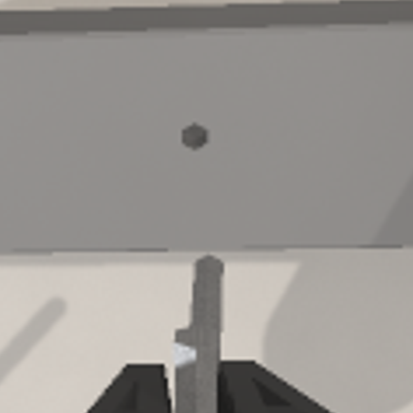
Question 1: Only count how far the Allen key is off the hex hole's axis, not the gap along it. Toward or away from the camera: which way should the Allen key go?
Toward the camera

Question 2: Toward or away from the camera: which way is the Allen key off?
Away from the camera

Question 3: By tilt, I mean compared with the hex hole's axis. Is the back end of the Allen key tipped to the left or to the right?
left

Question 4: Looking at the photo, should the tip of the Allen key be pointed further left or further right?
It should be pointed further left.
